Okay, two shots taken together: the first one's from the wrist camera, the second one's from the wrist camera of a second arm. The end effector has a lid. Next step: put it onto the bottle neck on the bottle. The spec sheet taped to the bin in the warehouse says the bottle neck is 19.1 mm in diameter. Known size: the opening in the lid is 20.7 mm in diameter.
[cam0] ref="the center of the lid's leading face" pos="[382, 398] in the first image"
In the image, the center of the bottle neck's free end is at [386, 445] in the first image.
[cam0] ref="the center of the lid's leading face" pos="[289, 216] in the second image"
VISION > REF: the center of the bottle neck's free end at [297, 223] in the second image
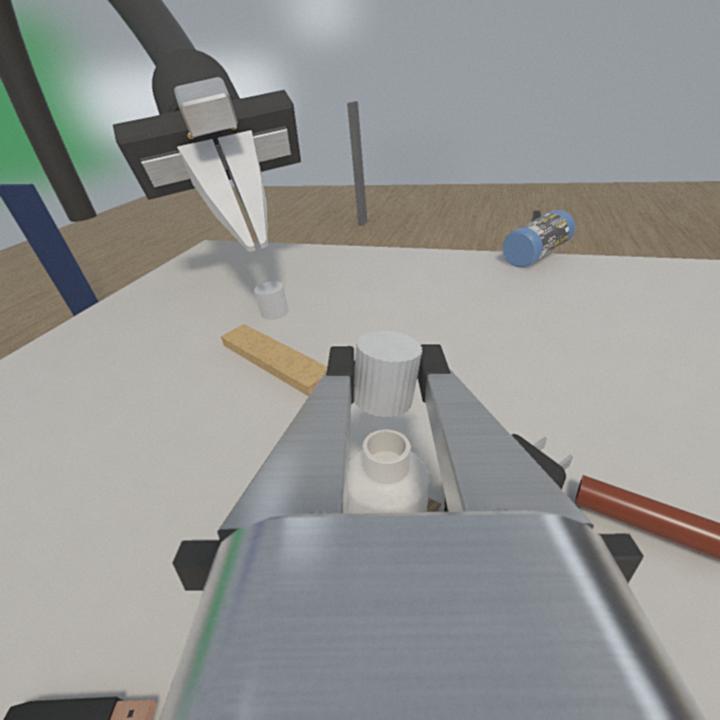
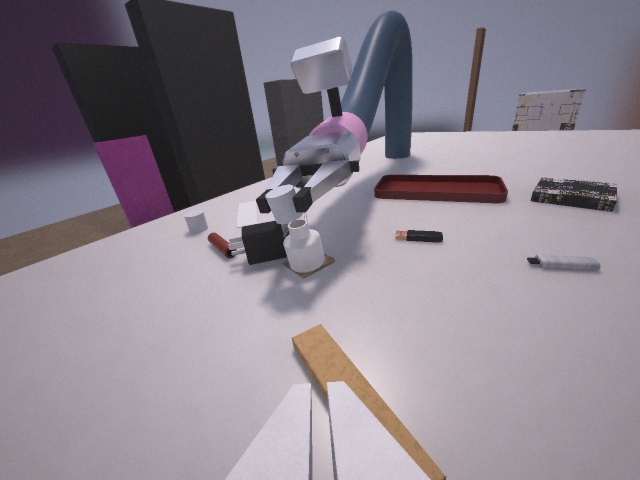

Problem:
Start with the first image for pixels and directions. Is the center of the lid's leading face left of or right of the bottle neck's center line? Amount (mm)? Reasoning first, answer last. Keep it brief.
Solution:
Leading end at [382, 398], bottle neck at [386, 445]
Gap along the axis ≈ 14.1 mm
Pushed straight on, it lands at [382, 424]
Its miss has a component of 4.3 px left
Scale that way ≈ 2.42 px/mm
Offset = 4.3 / 2.42 = 1.8 mm
Answer: Left, 1.8 mm
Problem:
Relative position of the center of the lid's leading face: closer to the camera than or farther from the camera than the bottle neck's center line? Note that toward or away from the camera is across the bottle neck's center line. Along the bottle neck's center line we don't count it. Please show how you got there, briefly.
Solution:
The first image: leading end at [382, 398], bottle neck at [386, 445]
The second image: leading end at [289, 216], bottle neck at [297, 223]
Let g be the gap along the axis, d the offset away from the first image's camera, and s the offset to the right in the first image
s ≈ -1.8 mm
In the first image it looks 18.6 mm out along the axis: 0.72 g + 0.69 d + 0.01 s = 18.6
In the second image it looks 7.5 mm out along the axis: 0.89 g - 0.38 d + 0.24 s = 7.5
Solving: g = 14.1 mm, d = 12.2 mm
Answer: Farther
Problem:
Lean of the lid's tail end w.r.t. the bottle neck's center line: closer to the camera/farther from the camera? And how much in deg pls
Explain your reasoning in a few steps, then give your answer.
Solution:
If it were straight, the lid would be seen about 53° from end-on
It's seen about 55° from end-on
Its tail end leans 55 - 53 = 2° farther from the camera, so its leading end points closer to the camera
Answer: Farther, 2°
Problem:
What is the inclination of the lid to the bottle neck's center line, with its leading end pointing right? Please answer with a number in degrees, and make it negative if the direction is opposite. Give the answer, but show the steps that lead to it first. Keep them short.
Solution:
Leading end at [382, 398]
20 mm back along its center line: [387, 355]
If it were straight, that would be at [382, 355]
The difference has a component of 5.5 px right
At about 2.62 px/mm, that's 5.5 / 2.62 = 2.1 mm
Its tail end leans asin(2.1 / 20) = 6° that way, so its leading end points left
Answer: -6
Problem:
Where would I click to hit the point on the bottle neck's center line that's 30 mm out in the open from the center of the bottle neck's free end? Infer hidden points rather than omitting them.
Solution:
[387, 383]
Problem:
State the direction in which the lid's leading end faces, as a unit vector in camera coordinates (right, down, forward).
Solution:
[-0.08, 0.87, 0.49]
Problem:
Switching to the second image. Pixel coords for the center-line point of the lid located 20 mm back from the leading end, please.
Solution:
[281, 196]
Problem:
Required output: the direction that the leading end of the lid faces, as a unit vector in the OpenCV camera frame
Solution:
[0.29, 0.82, 0.49]
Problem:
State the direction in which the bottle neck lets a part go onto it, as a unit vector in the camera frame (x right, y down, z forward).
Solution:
[0.19, 0.83, 0.52]
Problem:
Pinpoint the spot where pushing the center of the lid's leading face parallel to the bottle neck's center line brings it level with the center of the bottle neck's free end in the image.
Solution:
[293, 230]
